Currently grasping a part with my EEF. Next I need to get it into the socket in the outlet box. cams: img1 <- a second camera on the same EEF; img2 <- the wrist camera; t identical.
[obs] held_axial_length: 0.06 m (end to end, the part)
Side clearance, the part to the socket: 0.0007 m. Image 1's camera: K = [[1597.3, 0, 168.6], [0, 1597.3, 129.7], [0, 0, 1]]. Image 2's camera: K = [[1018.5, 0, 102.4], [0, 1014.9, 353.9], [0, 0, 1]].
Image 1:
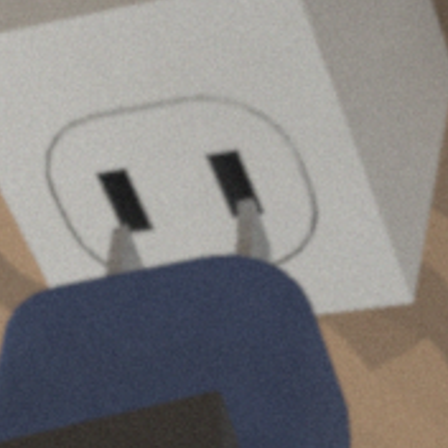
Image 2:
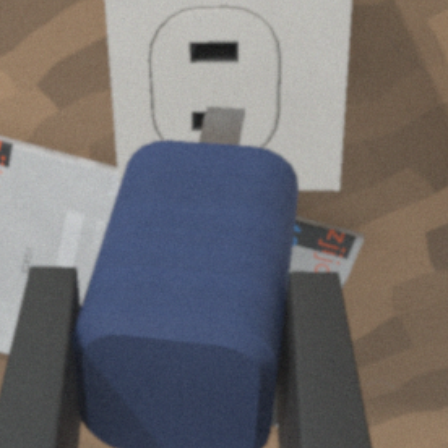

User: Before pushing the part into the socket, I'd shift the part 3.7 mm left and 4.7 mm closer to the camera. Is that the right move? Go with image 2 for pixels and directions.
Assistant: Not yet. Tilt the part's back end 10° closer to the camera, pivoting on its tip. Turn it 3° counterclockwise, as seen from its back end. Then make that move, and slide it straight in.
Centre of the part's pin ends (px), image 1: (192, 235)
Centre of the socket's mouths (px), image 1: (179, 193)
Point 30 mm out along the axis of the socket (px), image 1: (101, 396)
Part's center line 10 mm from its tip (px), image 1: (185, 304)
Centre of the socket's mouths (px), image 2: (214, 87)
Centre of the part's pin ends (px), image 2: (225, 142)
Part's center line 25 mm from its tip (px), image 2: (205, 234)
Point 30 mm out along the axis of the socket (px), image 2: (198, 161)
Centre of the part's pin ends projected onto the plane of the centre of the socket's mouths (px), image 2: (229, 115)
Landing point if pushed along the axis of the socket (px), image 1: (217, 165)

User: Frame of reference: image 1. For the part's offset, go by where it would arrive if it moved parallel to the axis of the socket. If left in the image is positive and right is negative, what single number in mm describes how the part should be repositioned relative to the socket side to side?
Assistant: +2.7 mm

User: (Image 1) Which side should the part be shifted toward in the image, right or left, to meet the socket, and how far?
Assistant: Left, 2.7 mm
